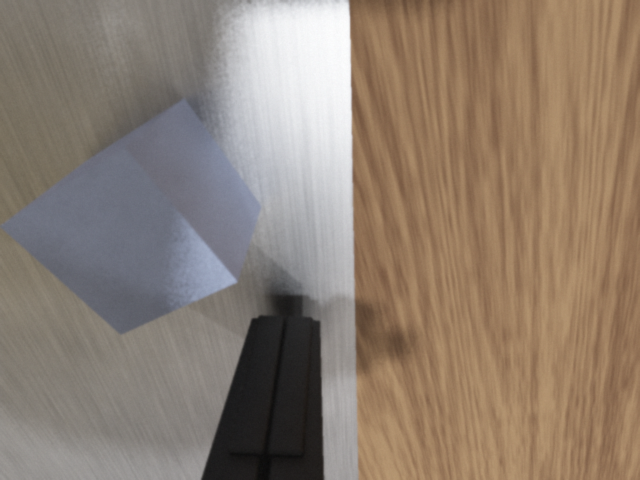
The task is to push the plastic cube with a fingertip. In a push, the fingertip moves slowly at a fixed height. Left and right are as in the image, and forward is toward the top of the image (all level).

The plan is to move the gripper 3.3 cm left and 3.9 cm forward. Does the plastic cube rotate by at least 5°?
Yes.

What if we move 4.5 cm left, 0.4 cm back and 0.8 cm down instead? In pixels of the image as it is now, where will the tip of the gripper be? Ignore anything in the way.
(135, 333)

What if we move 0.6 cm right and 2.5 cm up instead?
(303, 435)
